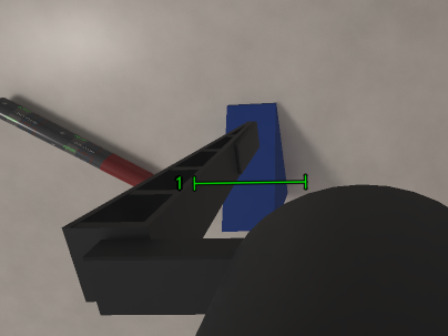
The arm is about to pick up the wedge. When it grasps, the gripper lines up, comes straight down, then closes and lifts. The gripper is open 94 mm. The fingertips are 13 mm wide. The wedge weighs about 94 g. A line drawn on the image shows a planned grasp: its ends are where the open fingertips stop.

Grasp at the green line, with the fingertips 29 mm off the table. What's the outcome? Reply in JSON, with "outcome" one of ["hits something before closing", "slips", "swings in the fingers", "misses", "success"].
{"outcome": "success"}
